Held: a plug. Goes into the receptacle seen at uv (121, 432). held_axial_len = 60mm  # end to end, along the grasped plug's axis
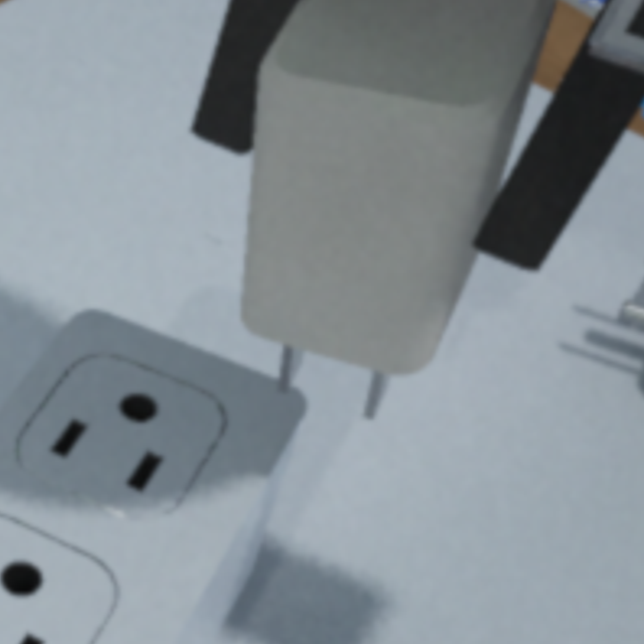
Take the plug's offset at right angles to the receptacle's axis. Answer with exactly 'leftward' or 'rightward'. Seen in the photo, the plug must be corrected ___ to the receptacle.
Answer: leftward
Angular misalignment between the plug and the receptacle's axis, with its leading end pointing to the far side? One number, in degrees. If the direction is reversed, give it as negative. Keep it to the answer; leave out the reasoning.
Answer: 6
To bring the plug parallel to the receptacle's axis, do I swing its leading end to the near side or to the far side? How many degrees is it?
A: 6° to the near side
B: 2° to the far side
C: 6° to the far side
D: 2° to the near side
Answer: A
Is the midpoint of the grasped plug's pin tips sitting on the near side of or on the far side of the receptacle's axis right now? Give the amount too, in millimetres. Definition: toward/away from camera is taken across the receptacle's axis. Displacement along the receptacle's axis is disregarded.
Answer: 16 mm to the far side
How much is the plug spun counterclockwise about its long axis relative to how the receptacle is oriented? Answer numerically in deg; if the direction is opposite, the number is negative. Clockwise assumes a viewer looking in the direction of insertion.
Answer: 2
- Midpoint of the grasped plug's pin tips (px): [343, 366]
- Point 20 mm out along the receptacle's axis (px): [136, 339]
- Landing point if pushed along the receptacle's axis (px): [330, 401]
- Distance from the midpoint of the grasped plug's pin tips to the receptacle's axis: 33 mm
